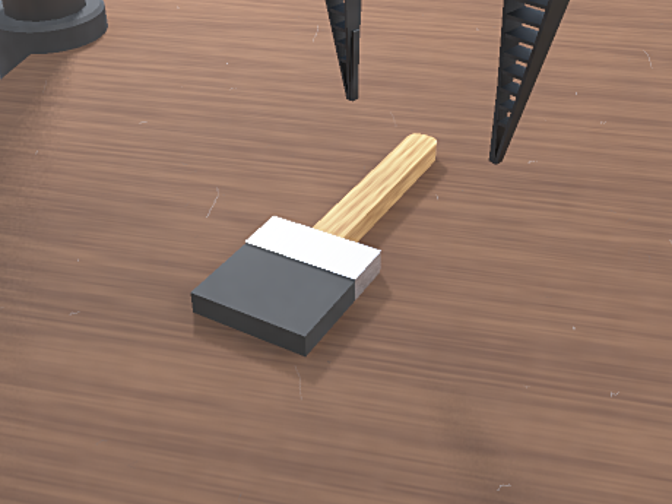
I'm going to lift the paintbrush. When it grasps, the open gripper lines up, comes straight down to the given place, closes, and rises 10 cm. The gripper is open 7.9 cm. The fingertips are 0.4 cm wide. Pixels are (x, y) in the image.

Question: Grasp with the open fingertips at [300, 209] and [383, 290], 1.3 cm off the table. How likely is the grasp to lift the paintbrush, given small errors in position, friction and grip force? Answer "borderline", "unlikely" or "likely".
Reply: borderline
